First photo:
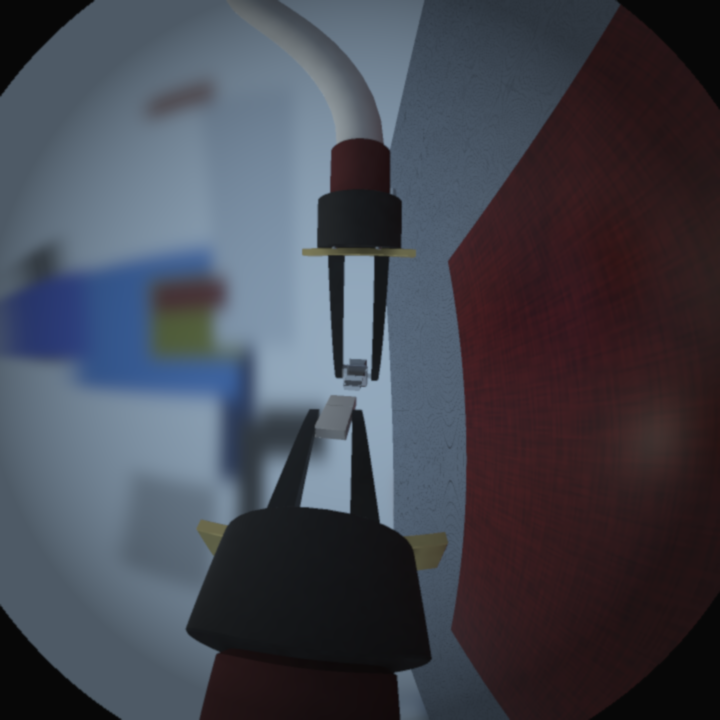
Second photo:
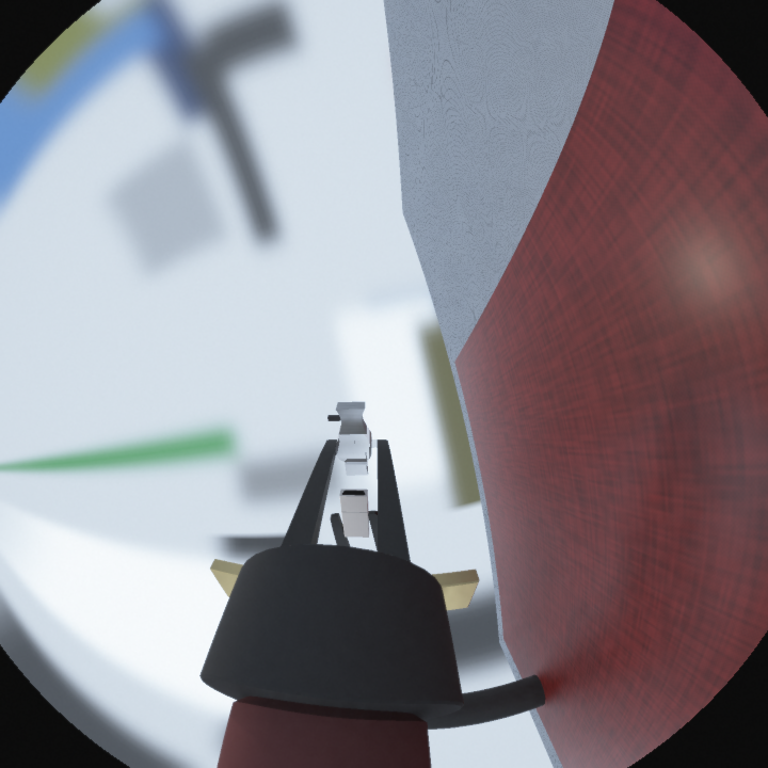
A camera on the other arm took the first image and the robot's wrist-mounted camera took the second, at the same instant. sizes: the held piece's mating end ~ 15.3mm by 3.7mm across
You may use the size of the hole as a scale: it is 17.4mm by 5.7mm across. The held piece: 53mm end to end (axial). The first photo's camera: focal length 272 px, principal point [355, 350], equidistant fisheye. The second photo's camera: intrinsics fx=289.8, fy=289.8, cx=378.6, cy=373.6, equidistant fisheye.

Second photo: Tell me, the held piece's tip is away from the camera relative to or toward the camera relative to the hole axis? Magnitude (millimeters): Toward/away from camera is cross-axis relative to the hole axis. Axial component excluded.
2.2 mm toward

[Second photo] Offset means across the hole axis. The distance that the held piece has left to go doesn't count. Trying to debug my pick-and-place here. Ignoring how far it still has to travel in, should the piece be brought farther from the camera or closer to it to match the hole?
Farther

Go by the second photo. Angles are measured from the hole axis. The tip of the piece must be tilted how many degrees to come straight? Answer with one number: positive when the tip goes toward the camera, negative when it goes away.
+3°

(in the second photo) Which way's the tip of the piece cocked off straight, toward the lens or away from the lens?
Away
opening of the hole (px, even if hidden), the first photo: [343, 400]
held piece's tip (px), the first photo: [351, 388]
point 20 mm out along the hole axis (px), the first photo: [347, 389]
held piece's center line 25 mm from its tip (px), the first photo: [355, 375]
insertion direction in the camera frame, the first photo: [-0.14, 0.29, -0.95]
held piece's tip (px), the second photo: [357, 473]
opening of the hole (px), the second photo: [353, 492]
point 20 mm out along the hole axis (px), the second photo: [352, 471]
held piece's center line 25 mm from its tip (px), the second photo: [354, 444]
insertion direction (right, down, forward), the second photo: [0.01, 0.96, 0.28]
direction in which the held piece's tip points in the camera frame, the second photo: [0.04, 0.94, 0.34]
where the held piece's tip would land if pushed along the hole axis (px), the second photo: [358, 494]
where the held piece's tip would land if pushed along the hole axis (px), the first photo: [348, 398]

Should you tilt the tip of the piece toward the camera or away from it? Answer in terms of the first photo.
toward

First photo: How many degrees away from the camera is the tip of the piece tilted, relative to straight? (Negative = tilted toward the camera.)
2°
